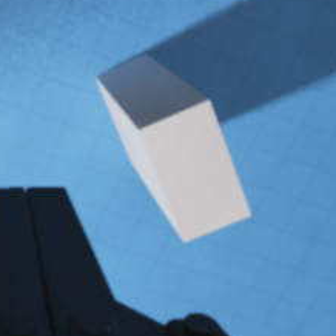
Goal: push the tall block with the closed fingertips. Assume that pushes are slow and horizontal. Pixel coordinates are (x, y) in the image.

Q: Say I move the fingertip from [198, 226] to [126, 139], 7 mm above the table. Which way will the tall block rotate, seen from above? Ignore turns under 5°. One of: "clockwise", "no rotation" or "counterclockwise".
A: clockwise
